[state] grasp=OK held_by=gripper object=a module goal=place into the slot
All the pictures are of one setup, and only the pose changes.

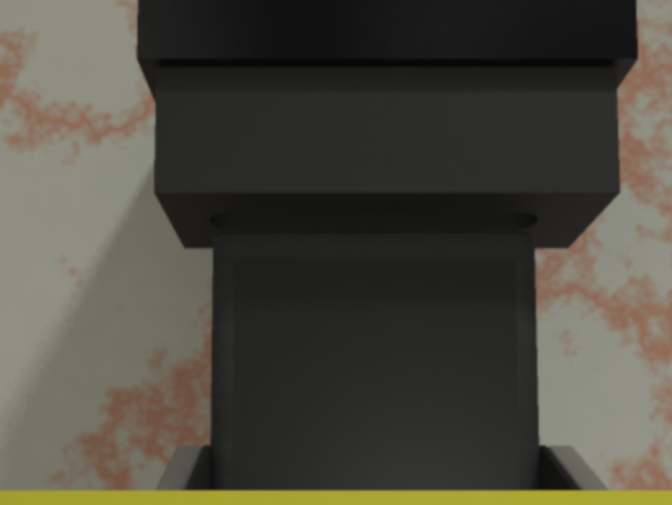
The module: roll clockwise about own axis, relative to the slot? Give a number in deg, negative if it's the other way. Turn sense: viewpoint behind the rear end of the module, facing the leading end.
0

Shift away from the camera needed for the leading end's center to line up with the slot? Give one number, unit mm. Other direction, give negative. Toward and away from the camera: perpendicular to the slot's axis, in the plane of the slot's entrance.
0.0

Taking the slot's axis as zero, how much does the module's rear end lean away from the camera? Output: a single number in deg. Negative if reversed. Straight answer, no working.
0
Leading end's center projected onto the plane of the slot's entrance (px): (373, 221)

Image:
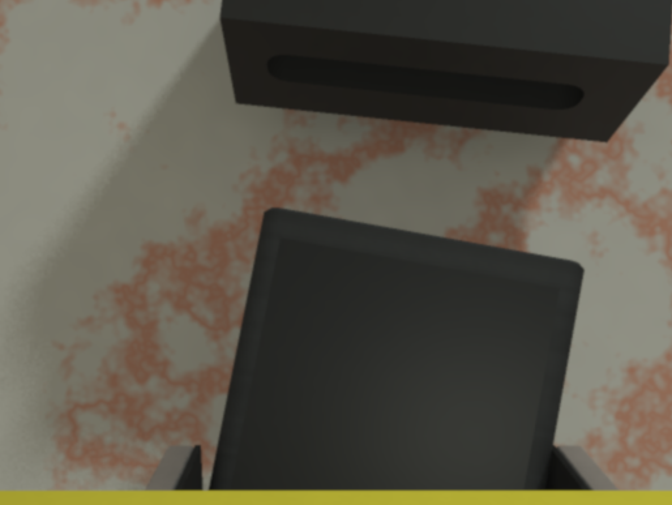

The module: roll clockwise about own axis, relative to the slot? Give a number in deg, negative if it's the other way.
-2

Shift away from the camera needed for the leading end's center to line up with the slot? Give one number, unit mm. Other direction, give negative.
2.9

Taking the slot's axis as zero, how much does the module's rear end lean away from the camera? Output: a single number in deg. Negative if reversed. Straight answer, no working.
2
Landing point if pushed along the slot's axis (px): (438, 74)

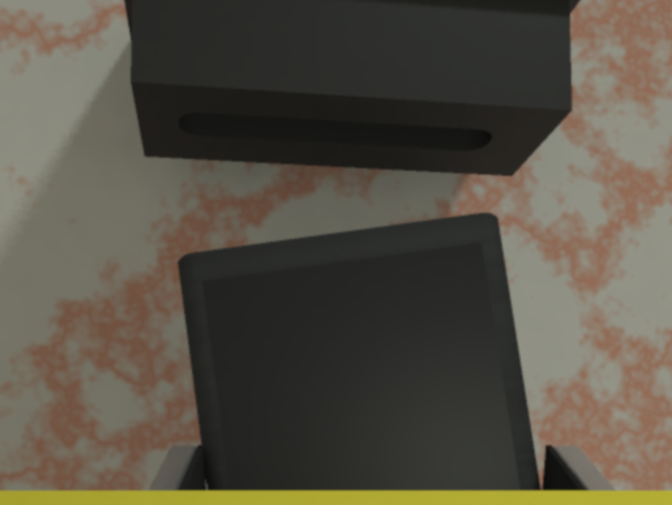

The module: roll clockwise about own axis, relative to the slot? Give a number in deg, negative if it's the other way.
-8

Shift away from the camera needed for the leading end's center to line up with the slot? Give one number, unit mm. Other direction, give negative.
4.4

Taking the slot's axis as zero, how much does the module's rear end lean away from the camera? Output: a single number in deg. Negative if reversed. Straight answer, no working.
1
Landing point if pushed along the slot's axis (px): (337, 120)
